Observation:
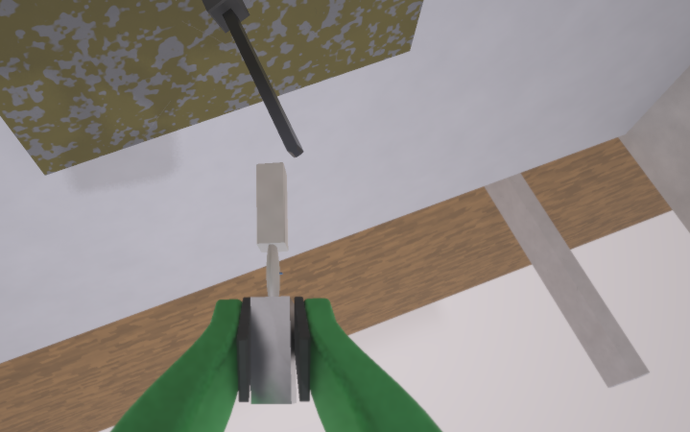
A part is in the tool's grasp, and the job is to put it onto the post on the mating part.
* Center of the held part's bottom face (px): (271, 169)
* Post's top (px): (296, 153)
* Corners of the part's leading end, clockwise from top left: (255, 163), (283, 161), (287, 175), (260, 176)
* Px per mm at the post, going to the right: 3.5
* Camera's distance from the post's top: 16.9 cm
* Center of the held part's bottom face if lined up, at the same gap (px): (302, 165)
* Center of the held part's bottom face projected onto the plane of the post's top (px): (266, 156)

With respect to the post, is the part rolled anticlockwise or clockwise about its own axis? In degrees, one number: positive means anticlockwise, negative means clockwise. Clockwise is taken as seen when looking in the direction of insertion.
-17

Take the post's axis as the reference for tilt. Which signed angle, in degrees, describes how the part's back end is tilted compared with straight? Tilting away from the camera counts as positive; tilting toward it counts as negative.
+5°

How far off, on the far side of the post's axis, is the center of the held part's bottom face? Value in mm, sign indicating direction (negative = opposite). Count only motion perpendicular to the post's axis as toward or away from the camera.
-5.7

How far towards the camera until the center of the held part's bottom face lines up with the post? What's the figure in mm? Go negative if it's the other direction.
-5.7

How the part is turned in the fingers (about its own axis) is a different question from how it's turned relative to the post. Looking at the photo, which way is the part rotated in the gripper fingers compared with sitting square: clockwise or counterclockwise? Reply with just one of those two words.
counterclockwise

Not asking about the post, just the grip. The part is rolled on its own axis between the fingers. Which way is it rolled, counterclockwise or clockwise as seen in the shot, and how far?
Counterclockwise, 7°

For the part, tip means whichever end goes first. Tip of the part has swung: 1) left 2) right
2

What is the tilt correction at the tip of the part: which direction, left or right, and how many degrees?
Left, 22°
